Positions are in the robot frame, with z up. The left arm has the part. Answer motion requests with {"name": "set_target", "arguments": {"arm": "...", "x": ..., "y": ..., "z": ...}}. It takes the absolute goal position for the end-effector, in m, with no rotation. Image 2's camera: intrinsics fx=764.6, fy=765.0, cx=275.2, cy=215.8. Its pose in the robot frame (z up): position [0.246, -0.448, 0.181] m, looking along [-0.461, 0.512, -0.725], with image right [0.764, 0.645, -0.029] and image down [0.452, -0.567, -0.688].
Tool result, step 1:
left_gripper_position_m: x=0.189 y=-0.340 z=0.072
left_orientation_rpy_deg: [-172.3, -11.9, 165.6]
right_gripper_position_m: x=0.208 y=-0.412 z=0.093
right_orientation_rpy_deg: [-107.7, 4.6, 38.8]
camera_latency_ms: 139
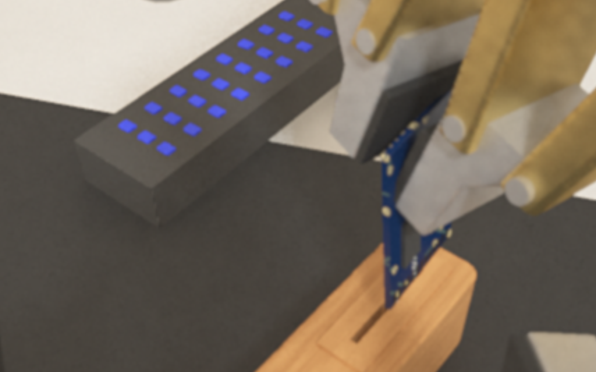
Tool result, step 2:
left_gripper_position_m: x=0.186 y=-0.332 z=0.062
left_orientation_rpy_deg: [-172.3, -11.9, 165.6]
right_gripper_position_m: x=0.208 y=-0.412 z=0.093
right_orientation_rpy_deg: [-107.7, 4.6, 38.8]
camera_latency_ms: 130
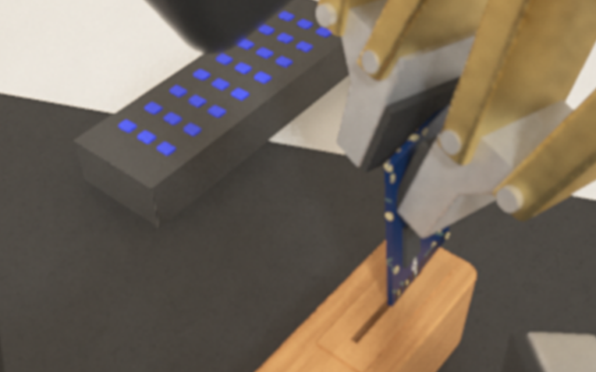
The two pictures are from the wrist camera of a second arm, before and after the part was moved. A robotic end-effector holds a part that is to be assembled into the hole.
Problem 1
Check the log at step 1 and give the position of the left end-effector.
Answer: x=0.189 y=-0.340 z=0.072
